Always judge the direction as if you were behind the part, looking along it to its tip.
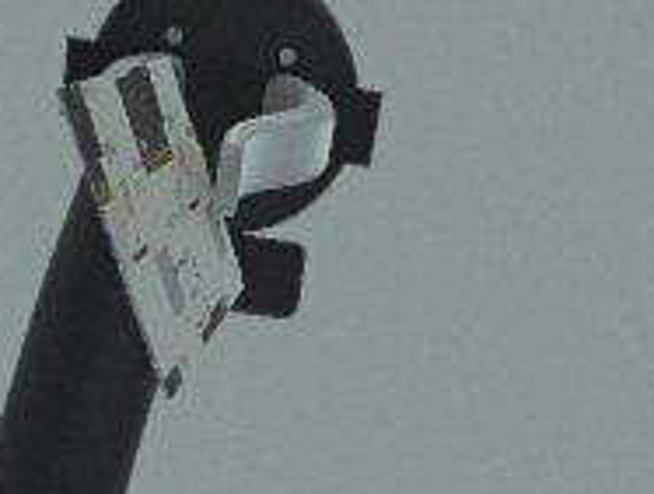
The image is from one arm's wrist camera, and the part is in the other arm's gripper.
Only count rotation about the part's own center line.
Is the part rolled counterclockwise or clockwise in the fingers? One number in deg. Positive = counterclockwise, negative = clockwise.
-26
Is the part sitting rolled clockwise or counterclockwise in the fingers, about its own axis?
Clockwise
